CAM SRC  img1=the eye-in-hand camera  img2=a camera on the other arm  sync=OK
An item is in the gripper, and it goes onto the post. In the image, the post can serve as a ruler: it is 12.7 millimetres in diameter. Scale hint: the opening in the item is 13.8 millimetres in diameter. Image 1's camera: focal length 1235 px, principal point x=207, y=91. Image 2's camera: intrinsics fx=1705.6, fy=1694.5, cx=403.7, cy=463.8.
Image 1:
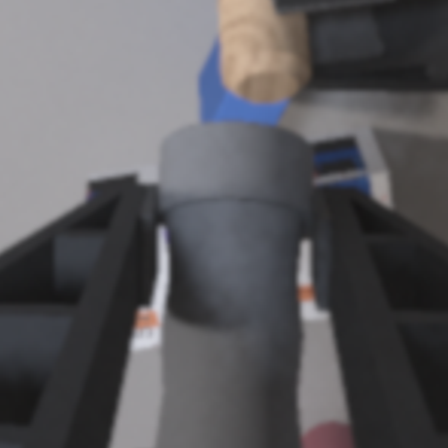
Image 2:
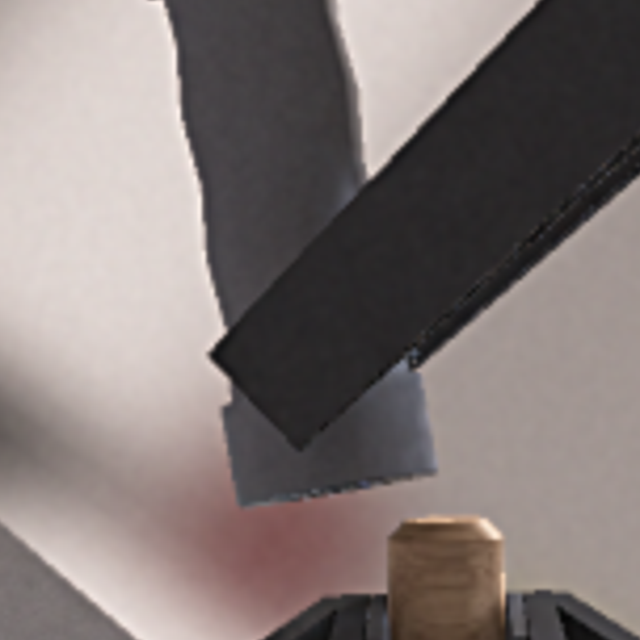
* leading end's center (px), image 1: x=236, y=148
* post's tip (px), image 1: x=267, y=88
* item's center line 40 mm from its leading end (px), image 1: x=229, y=423
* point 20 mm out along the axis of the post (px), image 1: x=276, y=214
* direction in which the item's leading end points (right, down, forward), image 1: [0.03, -0.92, 0.39]
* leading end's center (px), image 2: x=338, y=491
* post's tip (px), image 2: x=444, y=519
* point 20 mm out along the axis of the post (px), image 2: x=441, y=336
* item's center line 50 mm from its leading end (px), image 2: x=261, y=56
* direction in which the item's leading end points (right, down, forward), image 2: [0.17, 0.98, -0.04]
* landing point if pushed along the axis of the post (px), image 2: x=339, y=519
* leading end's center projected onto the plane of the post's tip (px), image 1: x=235, y=130

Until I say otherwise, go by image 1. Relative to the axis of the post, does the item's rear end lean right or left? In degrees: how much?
left, 4.4°

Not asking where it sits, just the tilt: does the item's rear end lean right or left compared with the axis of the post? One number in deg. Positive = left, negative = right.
+4.4

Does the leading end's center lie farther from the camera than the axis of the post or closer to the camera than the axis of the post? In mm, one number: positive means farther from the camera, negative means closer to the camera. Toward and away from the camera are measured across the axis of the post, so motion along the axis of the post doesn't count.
+11.4

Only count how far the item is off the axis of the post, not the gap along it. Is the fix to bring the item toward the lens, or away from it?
Toward the lens, 11.4 mm.

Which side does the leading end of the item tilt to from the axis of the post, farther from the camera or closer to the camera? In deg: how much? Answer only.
closer, 8.7°

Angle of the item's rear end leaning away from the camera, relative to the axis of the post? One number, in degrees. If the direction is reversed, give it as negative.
+8.7

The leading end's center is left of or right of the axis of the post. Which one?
left

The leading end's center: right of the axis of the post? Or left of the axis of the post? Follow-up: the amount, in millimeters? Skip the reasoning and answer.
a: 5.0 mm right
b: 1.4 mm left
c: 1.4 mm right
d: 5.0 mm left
d
